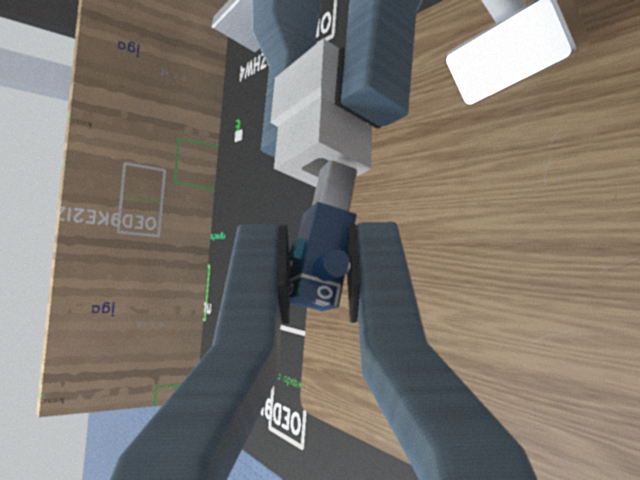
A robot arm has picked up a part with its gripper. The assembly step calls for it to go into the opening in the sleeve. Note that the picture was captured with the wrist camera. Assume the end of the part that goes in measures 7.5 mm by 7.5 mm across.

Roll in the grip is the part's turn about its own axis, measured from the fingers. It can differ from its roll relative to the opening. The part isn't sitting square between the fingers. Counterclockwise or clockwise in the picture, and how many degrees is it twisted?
Clockwise, 20°

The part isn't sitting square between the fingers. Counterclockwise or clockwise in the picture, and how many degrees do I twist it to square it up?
Counterclockwise, 20°

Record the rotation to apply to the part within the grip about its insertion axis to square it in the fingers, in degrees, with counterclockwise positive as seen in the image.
+20°

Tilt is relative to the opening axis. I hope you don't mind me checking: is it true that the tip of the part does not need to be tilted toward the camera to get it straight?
Yes

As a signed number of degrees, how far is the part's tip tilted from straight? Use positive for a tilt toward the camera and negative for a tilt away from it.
+5°

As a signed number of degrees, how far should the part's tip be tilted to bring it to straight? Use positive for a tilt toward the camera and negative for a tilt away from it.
-5°

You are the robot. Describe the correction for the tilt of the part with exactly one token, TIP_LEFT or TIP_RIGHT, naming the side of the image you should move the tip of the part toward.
TIP_LEFT

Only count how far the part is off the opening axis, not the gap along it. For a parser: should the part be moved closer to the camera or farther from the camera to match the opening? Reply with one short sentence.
It should be moved farther from the camera.

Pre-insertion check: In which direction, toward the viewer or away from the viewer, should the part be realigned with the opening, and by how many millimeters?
Away from the viewer, 5.4 mm

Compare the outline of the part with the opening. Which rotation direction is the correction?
Clockwise

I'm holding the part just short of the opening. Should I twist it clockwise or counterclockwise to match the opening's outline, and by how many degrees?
Clockwise, 20 degrees.

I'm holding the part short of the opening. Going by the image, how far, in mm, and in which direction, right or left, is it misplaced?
4.0 mm, right

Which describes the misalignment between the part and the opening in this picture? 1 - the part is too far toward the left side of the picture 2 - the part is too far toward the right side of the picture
2
